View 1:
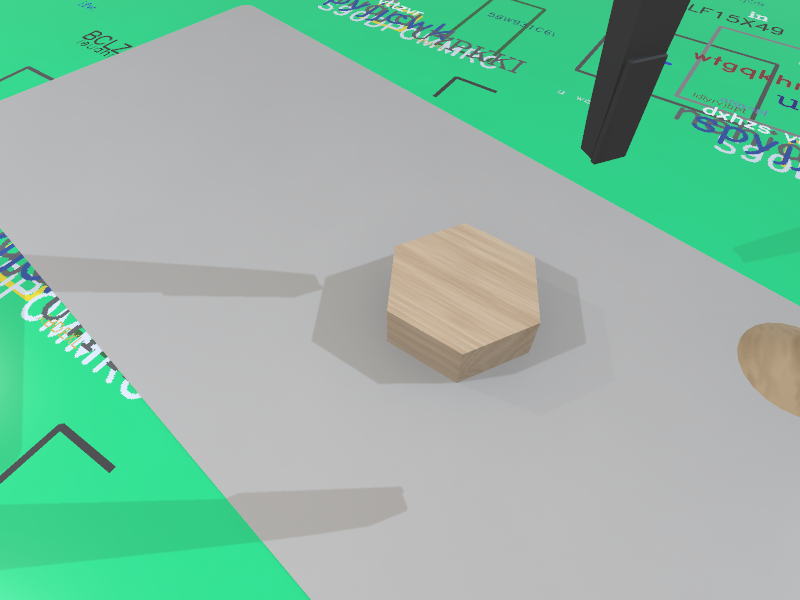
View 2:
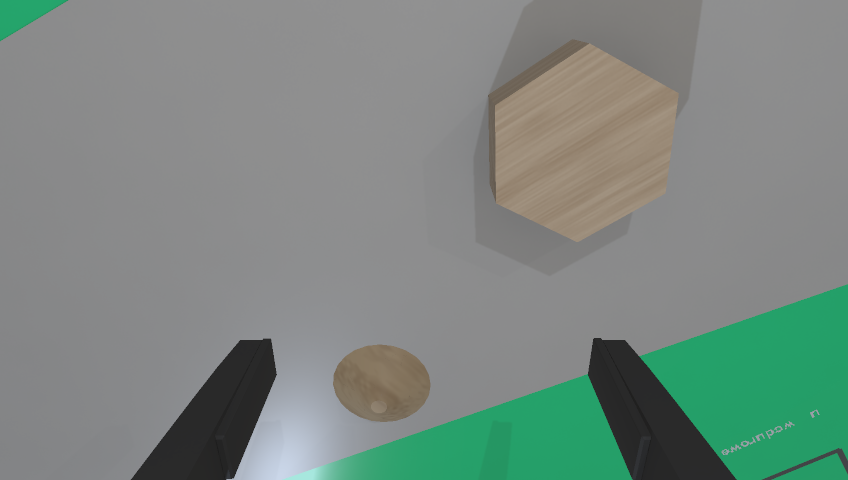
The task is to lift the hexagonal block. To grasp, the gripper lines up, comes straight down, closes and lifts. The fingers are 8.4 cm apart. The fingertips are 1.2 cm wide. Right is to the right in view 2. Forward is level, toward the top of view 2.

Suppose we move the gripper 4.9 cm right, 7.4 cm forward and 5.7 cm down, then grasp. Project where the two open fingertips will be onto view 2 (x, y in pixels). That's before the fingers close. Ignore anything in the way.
(455, 47) and (729, 44)

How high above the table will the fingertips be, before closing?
1.4 cm

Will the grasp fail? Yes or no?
Yes

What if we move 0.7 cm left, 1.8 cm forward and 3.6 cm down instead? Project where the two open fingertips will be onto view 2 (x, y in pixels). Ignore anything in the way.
(276, 239) and (542, 238)

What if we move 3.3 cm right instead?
(398, 357) and (715, 356)

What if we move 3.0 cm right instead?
(386, 356) and (703, 356)

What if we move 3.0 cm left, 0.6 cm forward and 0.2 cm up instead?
(153, 342) and (478, 342)
